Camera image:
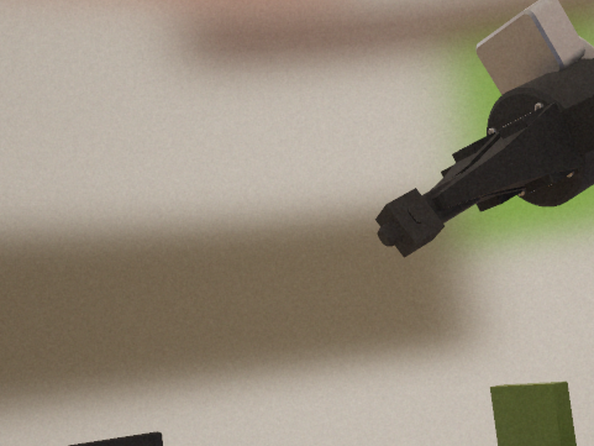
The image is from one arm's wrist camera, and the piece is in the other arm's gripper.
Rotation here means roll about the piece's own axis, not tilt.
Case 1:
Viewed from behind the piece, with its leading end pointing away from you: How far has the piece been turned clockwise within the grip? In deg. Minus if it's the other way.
16

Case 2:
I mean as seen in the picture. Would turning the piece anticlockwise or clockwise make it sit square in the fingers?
clockwise
